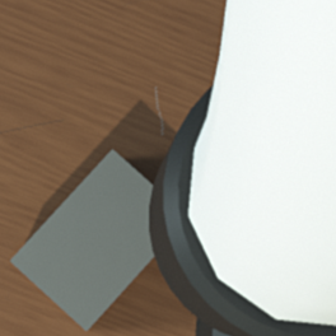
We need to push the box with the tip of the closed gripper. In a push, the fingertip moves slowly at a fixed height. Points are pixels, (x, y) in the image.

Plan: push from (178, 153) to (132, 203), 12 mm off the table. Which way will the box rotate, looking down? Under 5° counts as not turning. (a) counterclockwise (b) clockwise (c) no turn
c
